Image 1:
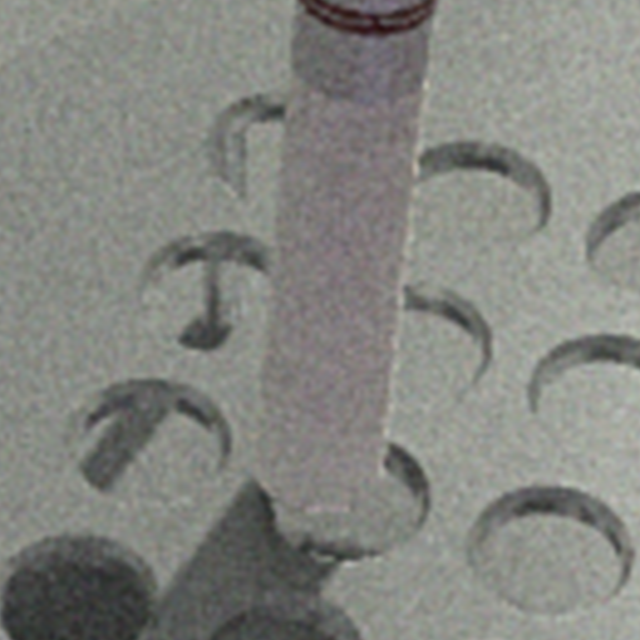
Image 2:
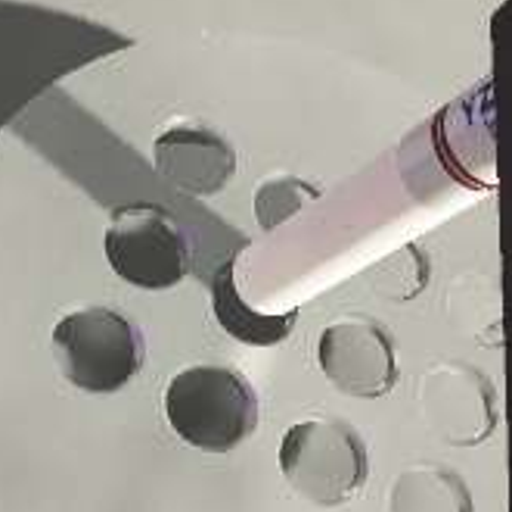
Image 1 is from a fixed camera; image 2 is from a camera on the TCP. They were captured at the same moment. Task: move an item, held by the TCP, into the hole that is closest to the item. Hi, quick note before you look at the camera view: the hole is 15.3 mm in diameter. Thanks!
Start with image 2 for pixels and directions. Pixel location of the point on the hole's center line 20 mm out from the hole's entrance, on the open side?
(291, 259)

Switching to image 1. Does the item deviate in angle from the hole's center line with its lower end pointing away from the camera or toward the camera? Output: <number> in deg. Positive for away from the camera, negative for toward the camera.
-9

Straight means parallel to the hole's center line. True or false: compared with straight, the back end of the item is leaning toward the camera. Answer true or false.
false

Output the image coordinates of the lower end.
(317, 472)

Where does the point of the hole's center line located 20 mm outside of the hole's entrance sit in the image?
(354, 370)

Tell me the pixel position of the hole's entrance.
(347, 496)

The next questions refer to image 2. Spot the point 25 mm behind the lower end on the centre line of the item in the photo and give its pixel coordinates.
(334, 236)

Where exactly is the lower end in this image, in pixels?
(263, 281)

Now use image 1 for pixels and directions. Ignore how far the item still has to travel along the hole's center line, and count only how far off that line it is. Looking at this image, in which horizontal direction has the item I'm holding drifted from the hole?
To the left.

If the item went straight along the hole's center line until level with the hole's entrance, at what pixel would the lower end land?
(316, 488)

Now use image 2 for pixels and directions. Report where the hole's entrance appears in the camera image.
(253, 301)

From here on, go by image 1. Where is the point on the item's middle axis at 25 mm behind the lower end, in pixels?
(336, 287)

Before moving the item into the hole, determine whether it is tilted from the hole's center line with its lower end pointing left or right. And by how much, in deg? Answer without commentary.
3° left

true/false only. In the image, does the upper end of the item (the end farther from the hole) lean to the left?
false

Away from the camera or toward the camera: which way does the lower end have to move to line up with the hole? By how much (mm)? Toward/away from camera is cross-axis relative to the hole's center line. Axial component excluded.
1 mm toward

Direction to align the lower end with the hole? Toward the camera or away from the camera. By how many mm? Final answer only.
1 mm toward

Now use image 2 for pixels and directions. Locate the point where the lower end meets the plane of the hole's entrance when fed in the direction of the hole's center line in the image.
(259, 286)

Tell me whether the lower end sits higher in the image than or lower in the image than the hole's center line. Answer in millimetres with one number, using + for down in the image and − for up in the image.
-3
